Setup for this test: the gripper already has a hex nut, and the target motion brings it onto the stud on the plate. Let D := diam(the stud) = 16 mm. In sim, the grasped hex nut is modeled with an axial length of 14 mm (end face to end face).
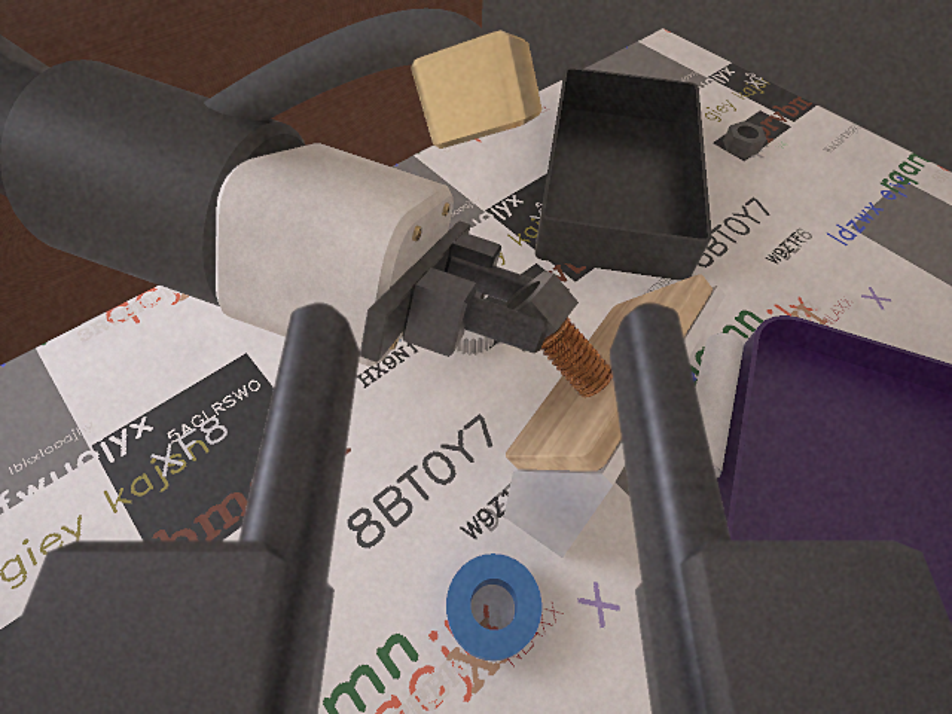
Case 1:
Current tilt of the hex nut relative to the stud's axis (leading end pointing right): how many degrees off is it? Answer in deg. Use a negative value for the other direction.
0
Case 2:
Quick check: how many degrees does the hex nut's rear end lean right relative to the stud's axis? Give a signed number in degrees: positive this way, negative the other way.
0
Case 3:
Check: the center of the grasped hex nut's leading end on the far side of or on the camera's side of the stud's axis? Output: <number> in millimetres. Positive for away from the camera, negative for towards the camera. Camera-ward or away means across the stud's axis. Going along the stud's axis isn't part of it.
0
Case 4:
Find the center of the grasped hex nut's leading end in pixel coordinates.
(546, 324)
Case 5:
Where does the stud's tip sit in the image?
(550, 330)
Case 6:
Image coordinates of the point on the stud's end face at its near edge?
(554, 334)
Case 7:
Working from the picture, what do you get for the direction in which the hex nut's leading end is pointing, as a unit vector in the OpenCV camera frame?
[0.66, 0.72, 0.23]
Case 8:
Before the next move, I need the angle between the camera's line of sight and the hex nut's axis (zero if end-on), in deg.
75°
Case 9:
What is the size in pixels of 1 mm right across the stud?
2.8
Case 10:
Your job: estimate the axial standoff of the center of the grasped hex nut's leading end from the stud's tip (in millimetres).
3 mm
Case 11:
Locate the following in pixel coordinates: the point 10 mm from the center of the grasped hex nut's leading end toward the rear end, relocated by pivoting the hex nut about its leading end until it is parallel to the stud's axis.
(528, 304)
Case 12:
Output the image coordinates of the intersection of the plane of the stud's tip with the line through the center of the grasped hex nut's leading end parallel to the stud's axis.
(550, 330)
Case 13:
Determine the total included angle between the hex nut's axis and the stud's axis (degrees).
0°
